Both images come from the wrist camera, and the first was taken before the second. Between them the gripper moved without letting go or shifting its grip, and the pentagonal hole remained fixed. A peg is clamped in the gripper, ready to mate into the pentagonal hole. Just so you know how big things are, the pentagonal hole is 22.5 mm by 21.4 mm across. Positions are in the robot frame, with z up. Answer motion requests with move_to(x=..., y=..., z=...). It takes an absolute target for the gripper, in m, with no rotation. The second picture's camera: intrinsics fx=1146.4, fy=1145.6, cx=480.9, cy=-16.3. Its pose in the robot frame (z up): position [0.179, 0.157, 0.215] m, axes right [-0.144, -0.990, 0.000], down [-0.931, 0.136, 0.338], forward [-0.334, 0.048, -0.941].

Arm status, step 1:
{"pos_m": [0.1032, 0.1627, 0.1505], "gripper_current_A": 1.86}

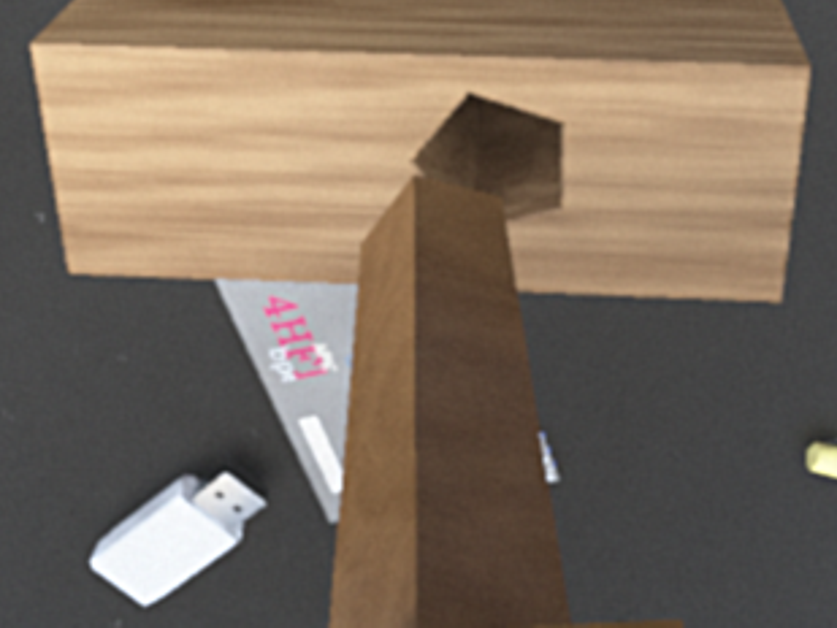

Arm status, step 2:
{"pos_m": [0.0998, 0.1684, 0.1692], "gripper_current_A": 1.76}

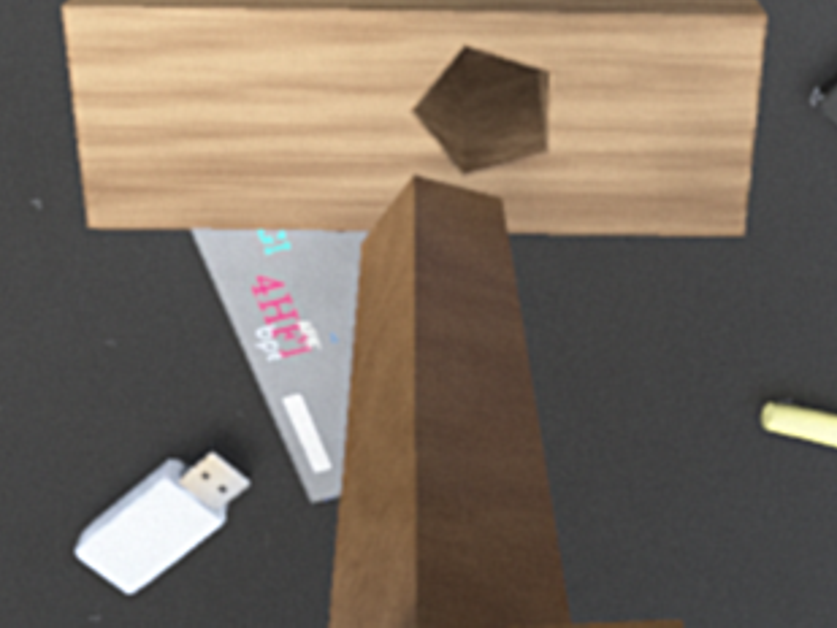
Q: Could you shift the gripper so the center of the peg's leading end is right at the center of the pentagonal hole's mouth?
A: move_to(x=0.1005, y=0.1618, z=0.1357)
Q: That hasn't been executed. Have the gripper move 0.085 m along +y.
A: move_to(x=0.0998, y=0.2534, z=0.1692)
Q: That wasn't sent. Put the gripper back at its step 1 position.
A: move_to(x=0.1032, y=0.1627, z=0.1505)
